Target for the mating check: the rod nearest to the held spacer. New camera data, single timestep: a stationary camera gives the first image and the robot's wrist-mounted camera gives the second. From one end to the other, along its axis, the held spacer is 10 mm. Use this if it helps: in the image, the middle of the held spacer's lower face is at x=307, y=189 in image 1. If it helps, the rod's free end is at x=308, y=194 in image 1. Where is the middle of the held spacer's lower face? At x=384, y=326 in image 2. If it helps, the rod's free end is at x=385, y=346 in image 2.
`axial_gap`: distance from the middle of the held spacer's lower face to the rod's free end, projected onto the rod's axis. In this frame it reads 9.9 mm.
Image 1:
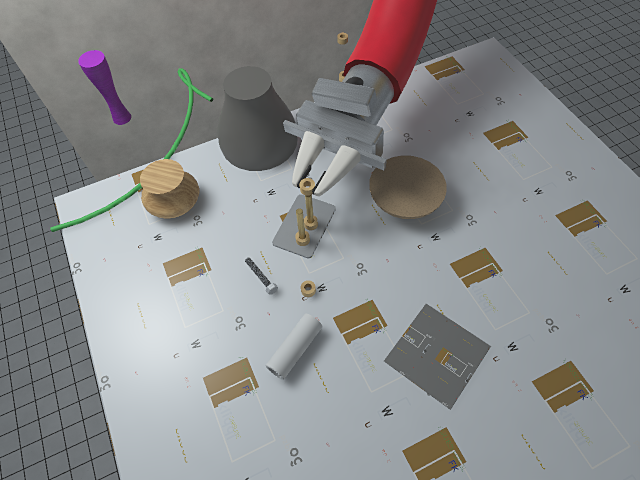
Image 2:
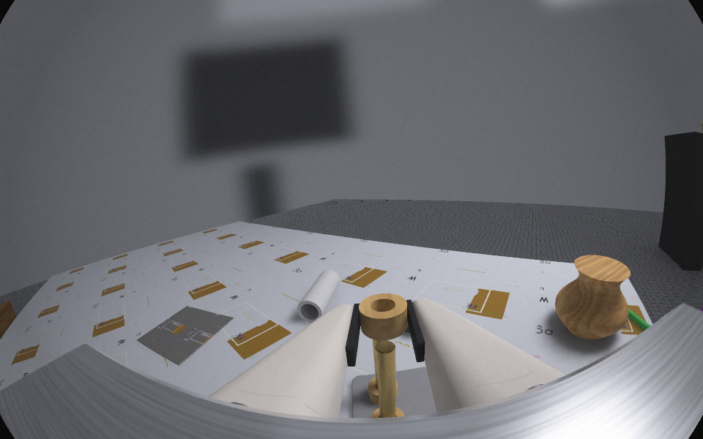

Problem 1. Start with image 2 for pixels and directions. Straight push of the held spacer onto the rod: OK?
Yes. It's lined up and straight, so push it straight on.
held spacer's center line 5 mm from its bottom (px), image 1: x=307, y=186
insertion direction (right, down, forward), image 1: [0.03, 0.51, 0.86]
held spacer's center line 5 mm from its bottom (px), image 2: x=383, y=315
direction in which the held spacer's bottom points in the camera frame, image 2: [0.11, 0.97, 0.20]
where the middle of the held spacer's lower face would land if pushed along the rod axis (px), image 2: x=385, y=346
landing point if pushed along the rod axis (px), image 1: x=308, y=194
